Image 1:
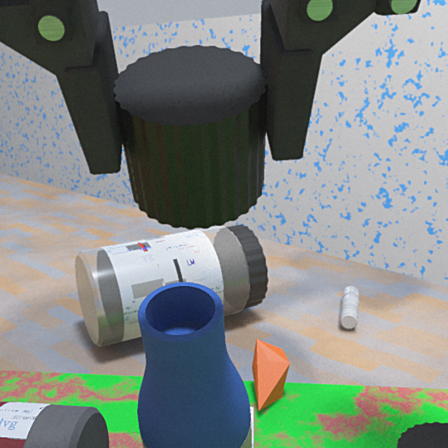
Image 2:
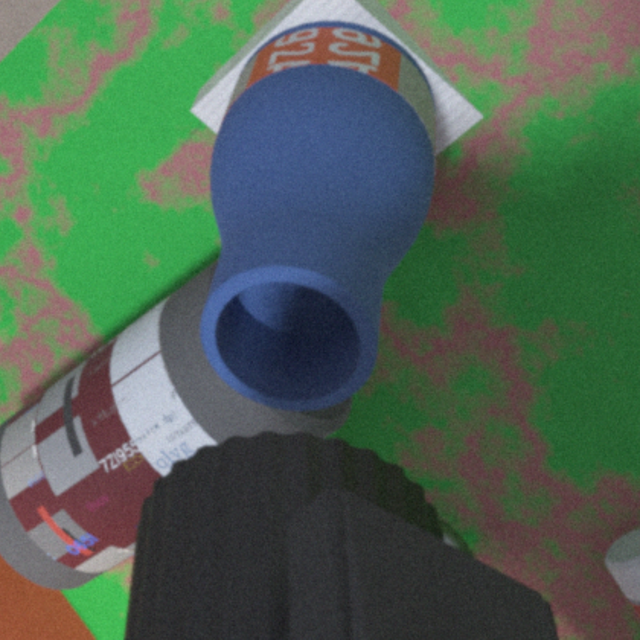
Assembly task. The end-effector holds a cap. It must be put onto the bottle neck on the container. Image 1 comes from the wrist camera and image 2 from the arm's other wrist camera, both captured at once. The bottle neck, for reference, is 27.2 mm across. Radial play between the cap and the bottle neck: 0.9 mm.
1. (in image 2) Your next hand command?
Swing the cap's back end 8 degrees left and 3 degrees closer to the camera, pivoting on its leading end. Move the cap 5 mm left and 8 mm farther from the camera. Then guide it straight on.
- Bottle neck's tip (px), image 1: [180, 309]
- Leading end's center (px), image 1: [197, 183]
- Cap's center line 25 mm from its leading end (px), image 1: [191, 99]
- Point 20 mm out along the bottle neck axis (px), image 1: [173, 259]
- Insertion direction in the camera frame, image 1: [0.07, 0.78, 0.62]
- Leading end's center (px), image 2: [288, 540]
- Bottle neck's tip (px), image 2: [286, 342]
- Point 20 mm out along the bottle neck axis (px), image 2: [269, 432]
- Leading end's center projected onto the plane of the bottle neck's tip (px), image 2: [325, 308]
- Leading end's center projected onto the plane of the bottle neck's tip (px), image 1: [208, 308]
